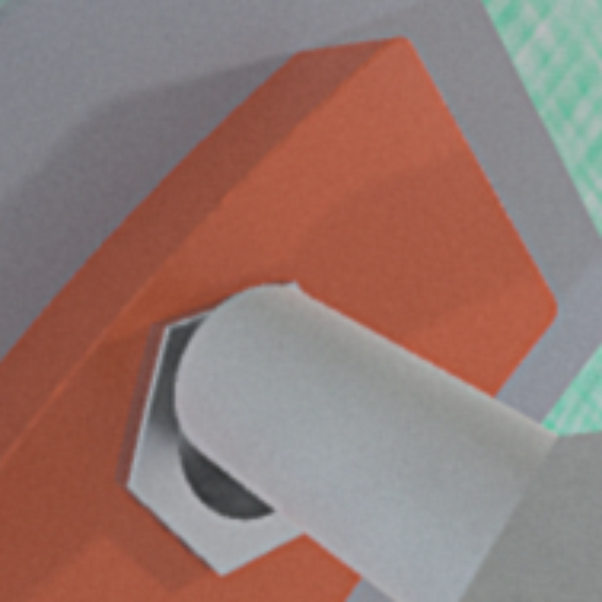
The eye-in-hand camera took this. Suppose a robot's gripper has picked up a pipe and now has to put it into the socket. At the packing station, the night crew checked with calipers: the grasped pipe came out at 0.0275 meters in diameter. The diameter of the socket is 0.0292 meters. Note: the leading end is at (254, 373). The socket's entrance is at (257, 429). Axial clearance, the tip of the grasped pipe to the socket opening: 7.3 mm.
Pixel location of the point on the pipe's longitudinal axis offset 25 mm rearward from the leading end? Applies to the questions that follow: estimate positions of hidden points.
(351, 438)
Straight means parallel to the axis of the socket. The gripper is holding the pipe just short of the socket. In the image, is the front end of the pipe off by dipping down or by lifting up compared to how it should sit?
up
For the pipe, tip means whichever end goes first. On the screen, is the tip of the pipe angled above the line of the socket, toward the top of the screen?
Yes
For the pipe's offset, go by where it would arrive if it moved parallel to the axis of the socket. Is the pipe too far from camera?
No
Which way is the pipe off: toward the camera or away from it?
Toward the camera, 8.2 mm.
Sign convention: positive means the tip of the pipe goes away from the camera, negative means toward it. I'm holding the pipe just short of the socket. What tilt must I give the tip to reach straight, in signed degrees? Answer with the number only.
6
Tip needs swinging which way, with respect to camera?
Away from the camera.
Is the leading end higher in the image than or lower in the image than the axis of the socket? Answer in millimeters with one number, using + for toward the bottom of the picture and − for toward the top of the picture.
-8.0
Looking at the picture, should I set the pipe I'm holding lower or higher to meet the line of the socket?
lower
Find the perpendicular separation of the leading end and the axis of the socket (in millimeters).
11.4
